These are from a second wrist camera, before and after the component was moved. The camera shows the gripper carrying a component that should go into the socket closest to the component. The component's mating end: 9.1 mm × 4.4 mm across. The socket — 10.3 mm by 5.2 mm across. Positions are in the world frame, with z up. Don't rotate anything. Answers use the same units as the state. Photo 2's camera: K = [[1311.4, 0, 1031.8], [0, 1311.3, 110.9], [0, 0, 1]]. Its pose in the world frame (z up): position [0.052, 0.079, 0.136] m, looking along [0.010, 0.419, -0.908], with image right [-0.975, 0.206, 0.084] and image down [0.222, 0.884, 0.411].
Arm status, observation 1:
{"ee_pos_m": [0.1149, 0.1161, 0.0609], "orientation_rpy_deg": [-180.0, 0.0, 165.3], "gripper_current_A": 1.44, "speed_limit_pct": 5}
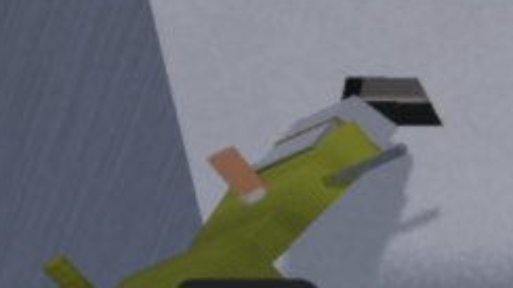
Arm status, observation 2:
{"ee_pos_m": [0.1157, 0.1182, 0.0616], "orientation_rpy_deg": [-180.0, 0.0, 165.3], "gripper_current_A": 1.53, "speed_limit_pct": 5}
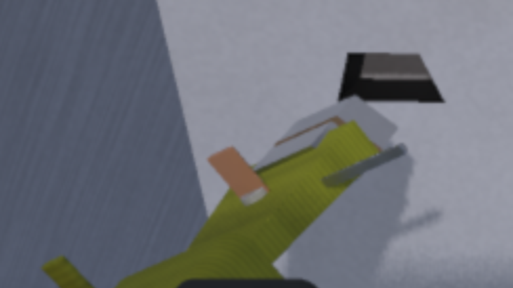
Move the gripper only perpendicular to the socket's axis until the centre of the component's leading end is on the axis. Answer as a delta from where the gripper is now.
[0.0000, 0.0000, 0.0000]

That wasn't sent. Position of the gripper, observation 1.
[0.1149, 0.1161, 0.0609]
